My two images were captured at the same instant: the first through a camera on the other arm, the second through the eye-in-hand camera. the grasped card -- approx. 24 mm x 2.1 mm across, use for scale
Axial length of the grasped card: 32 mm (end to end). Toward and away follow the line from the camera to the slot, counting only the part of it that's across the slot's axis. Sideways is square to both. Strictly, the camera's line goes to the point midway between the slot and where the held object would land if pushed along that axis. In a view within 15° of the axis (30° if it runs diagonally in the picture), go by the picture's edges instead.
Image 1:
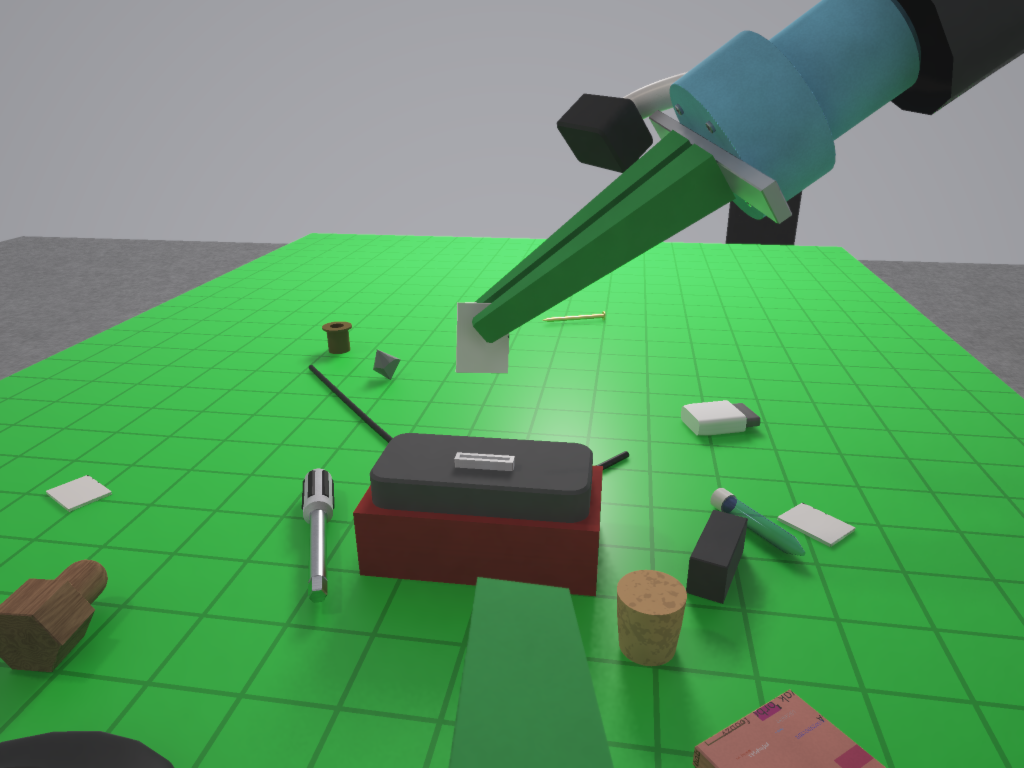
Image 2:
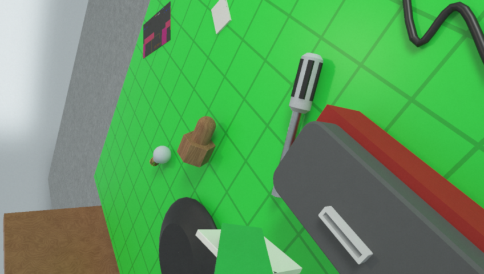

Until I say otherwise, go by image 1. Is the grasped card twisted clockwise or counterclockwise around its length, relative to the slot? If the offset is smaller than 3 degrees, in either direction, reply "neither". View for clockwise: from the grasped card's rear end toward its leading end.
counterclockwise

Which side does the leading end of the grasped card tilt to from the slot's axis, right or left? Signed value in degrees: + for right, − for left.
-3

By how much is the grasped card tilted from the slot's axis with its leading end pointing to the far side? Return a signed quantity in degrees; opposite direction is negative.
-12

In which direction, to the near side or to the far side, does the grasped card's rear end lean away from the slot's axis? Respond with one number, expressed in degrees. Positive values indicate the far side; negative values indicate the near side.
12
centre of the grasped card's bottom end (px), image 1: (481, 372)
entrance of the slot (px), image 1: (484, 457)
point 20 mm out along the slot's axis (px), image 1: (483, 420)
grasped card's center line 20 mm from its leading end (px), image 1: (483, 329)
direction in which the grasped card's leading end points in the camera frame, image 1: [-0.04, 0.98, 0.19]
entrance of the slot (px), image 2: (341, 234)
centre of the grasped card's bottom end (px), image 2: (276, 250)
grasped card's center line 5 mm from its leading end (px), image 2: (269, 250)
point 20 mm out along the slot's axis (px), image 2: (315, 240)
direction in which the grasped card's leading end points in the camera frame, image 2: [0.64, 0.21, 0.73]
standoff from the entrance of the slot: 44 mm
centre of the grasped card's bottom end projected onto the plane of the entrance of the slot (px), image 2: (341, 233)
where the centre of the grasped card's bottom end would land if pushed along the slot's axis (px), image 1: (484, 457)
